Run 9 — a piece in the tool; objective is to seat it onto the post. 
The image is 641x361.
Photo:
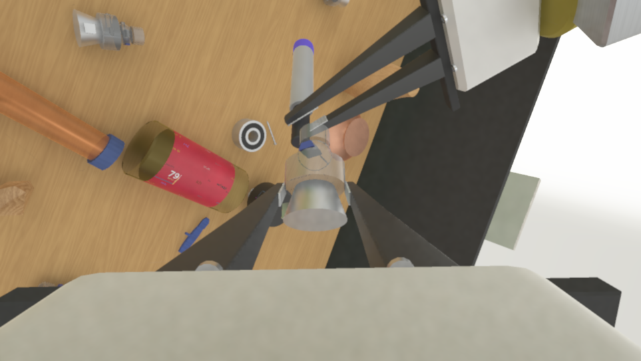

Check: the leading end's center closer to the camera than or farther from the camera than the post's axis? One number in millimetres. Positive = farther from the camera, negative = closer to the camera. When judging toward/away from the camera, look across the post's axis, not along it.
-22
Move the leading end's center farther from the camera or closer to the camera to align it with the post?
farther
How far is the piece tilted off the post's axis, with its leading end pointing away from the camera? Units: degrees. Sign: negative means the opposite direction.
-8
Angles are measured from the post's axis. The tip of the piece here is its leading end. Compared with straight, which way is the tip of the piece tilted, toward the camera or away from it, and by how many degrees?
Toward the camera, 8°
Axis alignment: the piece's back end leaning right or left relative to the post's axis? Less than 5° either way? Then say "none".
none
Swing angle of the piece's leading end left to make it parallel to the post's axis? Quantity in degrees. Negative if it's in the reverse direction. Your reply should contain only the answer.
0
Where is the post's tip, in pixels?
(300, 143)
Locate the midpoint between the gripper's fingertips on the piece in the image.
(315, 187)
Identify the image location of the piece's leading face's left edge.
(299, 131)
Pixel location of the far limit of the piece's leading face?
(314, 140)
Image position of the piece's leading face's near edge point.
(315, 122)
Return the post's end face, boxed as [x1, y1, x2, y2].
[291, 137, 308, 148]
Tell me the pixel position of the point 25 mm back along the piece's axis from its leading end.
(314, 170)
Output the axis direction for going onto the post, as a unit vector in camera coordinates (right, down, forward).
[-0.01, -0.81, 0.59]
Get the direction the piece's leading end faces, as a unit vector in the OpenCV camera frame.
[-0.01, -0.88, 0.47]
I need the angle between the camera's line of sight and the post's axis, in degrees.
47
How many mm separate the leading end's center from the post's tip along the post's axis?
11 mm
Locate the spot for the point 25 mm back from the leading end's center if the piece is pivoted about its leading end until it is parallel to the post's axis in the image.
(314, 166)
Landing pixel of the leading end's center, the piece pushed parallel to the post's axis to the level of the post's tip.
(314, 117)
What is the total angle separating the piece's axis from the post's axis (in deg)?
8
